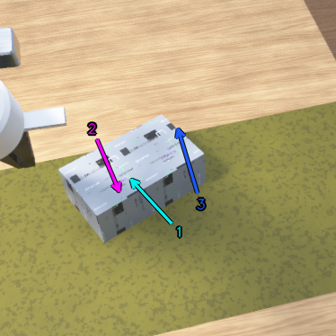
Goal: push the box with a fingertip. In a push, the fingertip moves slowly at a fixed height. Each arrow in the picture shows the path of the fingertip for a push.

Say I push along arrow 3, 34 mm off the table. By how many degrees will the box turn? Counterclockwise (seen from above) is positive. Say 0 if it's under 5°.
36
